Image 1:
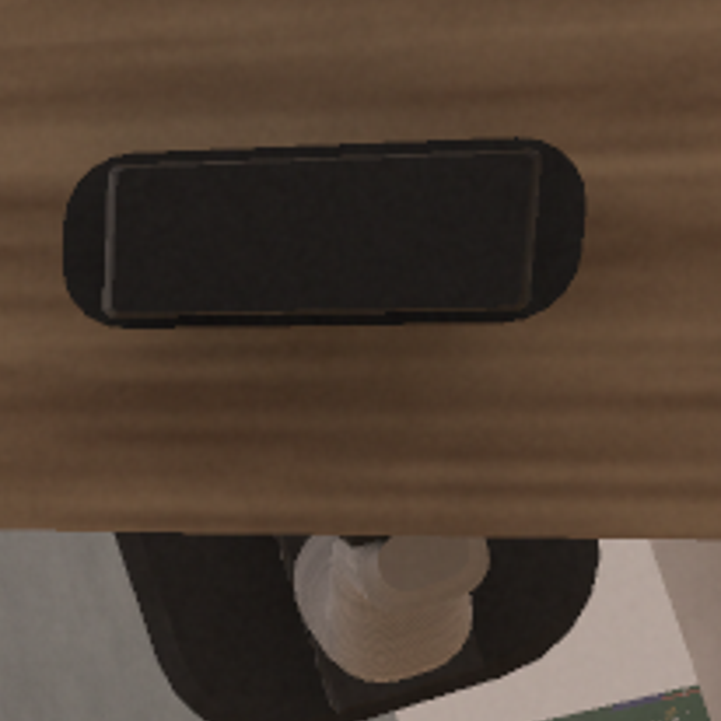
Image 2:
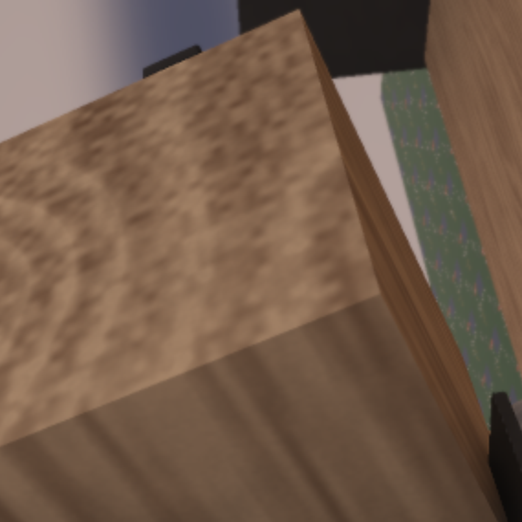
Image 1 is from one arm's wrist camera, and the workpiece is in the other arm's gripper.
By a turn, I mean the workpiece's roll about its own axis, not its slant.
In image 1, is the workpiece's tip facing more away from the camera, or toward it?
toward

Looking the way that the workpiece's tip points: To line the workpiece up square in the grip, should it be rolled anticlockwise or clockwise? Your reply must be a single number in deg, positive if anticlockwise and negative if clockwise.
-20
